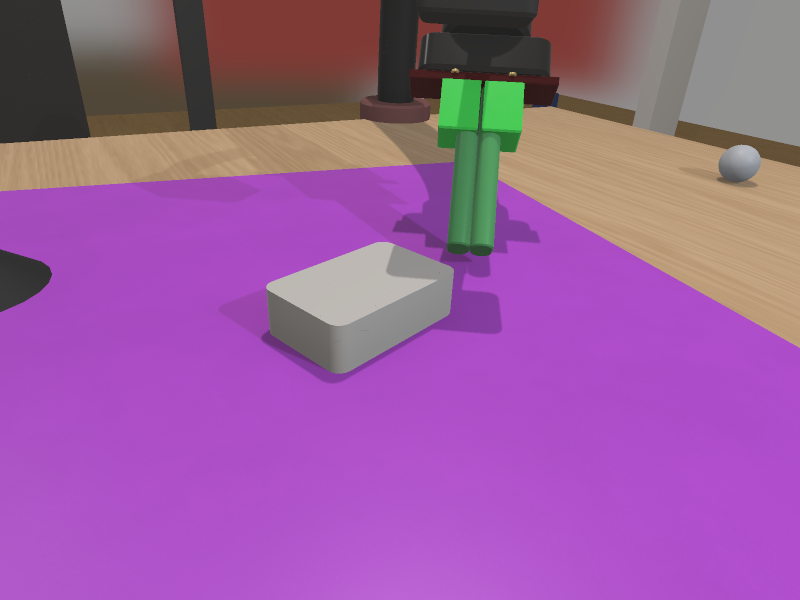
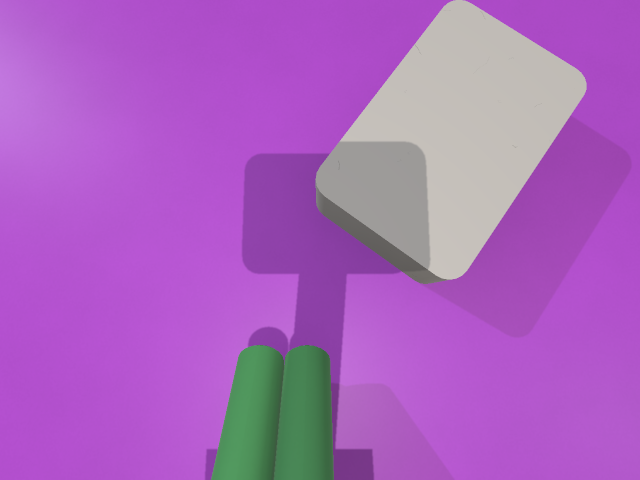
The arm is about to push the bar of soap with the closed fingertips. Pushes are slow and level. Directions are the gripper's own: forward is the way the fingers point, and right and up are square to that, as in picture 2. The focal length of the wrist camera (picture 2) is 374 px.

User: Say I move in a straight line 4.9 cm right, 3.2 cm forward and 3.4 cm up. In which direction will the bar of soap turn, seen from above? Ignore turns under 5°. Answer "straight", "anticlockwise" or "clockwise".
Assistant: anticlockwise
